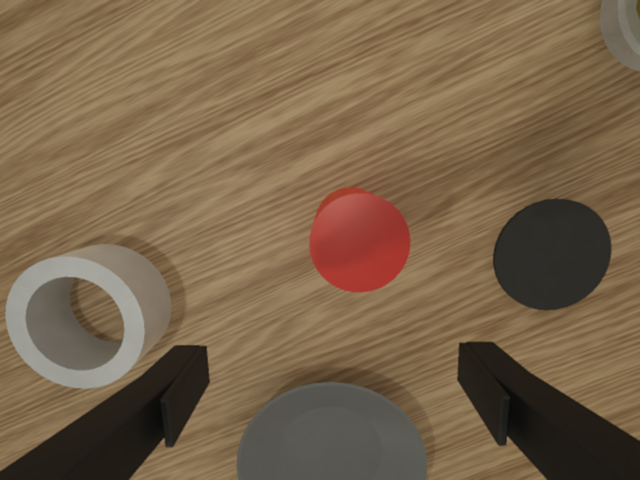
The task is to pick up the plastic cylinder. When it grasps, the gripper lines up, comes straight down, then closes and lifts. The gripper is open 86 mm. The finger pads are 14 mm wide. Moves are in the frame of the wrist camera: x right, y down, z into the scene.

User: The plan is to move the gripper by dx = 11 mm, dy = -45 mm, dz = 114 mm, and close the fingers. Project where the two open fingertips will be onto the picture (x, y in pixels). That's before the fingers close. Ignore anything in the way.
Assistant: (278, 237) and (408, 235)

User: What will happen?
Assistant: It's held firmly, and lifts cleanly.
